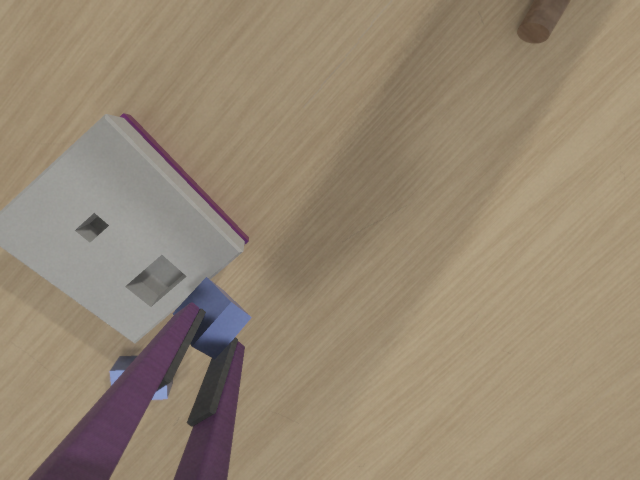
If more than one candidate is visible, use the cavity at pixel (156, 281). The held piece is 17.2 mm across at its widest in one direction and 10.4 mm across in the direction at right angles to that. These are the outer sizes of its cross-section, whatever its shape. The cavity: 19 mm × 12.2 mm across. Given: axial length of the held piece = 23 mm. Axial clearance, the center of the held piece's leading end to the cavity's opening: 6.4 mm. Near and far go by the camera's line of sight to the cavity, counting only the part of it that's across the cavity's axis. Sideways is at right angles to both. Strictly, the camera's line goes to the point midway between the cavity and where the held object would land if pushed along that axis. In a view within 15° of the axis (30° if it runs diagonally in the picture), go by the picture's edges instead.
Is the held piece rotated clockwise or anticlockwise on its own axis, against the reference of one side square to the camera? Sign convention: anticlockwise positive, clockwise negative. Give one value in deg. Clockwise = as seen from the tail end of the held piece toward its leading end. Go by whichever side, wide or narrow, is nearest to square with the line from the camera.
14

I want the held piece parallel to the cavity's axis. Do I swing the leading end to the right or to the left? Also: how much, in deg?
Right, 23°

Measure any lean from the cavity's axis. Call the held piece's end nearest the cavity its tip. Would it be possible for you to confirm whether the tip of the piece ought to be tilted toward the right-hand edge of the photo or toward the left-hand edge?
It ought to be tilted toward the right-hand edge.

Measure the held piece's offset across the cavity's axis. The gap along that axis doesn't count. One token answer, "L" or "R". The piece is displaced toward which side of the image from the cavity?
R

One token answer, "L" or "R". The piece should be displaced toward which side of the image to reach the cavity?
L

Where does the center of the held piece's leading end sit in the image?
[199, 301]

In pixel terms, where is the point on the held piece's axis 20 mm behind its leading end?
[219, 326]

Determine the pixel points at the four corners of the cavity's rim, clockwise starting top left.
[124, 286], [161, 254], [186, 276], [150, 307]

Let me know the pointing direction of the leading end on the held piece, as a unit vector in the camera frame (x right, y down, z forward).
[-0.60, -0.27, 0.75]

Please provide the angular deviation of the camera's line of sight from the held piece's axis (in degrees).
31°

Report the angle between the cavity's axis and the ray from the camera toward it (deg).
29°

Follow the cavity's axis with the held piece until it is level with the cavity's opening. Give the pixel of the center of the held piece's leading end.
[202, 294]

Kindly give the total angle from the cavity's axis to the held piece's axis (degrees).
27°
